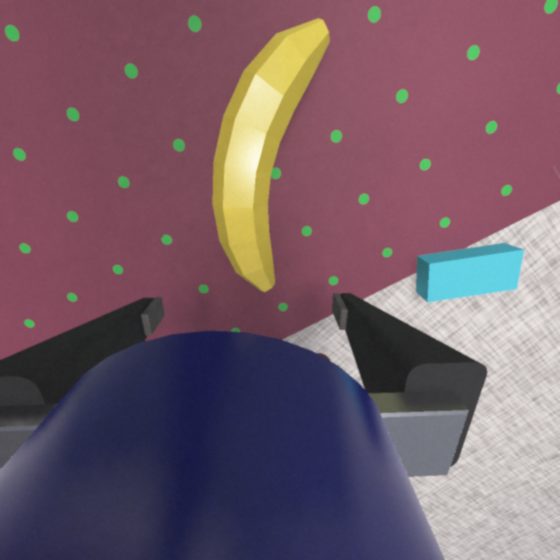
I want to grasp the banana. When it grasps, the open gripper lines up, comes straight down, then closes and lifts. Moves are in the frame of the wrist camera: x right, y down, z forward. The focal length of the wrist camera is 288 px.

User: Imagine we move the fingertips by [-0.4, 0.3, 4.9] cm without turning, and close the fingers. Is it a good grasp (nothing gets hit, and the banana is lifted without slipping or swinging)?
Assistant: No.

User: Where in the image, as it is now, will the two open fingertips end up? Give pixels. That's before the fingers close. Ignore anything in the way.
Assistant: [190, 304] and [309, 301]
